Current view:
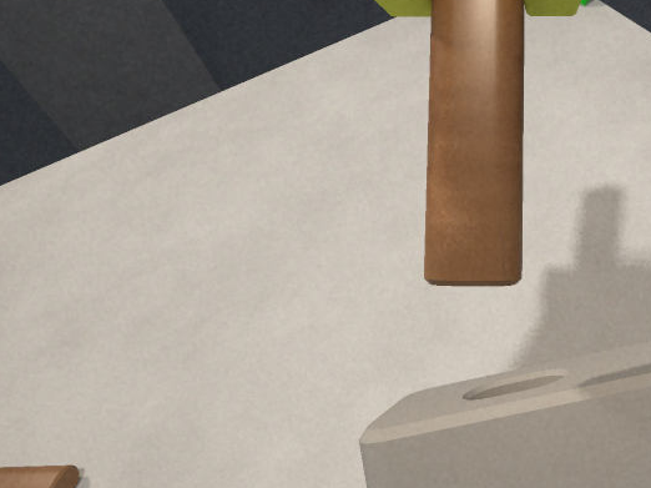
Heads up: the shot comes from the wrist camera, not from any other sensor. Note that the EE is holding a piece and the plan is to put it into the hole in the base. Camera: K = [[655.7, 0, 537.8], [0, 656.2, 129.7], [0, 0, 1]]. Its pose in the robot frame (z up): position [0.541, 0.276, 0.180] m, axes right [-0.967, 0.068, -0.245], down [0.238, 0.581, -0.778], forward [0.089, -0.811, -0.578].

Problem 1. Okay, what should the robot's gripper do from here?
Swing the piece's back end 12.9° left and 3.6° farther from the camera, pivoting on its tip. Twist it 5.6° clockwise, as seen from its back end. Move the piece 3.3 mm right and 14.7 mm farther from the camera. Then guide it straight in.
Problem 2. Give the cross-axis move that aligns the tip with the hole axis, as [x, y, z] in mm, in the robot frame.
[0.0, -10.7, -10.7]
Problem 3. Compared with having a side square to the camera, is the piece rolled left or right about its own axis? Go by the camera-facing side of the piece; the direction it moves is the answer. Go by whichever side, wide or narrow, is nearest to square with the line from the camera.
Left
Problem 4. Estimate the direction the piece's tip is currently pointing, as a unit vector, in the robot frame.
[0.23, 0.68, -0.70]
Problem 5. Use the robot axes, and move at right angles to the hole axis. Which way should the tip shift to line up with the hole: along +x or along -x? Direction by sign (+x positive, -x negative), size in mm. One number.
0.0
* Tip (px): (472, 283)
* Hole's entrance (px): (515, 383)
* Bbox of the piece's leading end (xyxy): [429, 281, 515, 286]
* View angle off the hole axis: 79.2°
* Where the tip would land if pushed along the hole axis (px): (498, 409)
